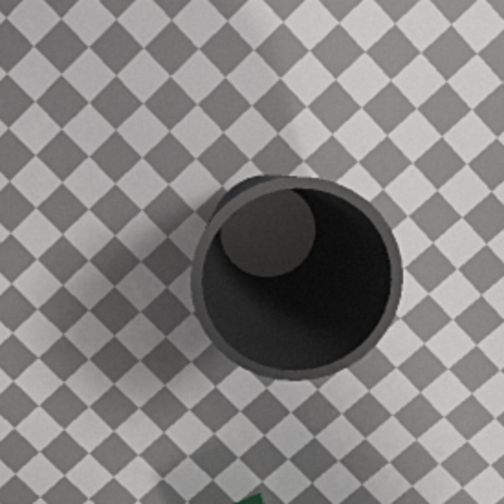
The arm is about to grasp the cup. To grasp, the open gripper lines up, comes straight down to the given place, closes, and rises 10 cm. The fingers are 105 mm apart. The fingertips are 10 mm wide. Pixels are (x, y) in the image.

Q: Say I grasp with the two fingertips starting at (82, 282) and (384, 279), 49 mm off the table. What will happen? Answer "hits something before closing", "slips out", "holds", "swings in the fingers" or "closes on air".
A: holds
